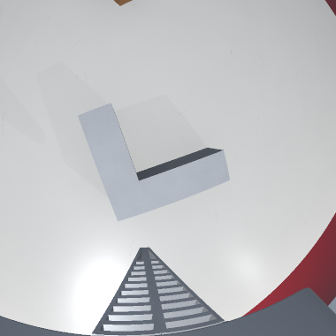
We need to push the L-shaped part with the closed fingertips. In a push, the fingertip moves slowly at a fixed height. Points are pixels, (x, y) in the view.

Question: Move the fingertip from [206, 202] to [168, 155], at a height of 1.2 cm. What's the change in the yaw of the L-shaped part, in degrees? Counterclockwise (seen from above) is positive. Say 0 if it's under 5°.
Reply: 24
